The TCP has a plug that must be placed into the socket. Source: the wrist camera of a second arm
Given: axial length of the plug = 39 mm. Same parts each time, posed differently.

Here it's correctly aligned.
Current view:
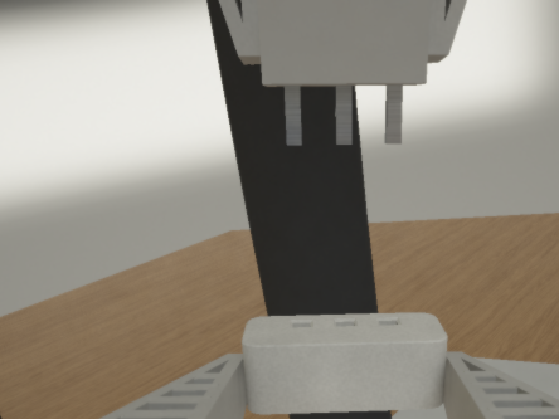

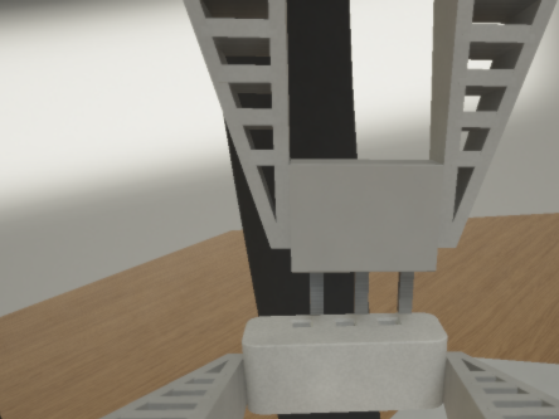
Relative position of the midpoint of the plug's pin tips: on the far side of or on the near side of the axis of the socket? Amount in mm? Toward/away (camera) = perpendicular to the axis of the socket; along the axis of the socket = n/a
0 mm

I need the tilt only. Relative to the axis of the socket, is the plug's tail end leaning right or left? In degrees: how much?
1 degree right

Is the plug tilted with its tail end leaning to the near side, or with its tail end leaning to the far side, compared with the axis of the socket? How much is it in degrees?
0 degrees

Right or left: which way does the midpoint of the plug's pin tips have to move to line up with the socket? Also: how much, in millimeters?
4 mm left

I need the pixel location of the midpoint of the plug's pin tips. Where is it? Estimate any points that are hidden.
(360, 312)

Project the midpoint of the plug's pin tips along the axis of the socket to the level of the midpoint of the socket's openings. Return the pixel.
(360, 321)
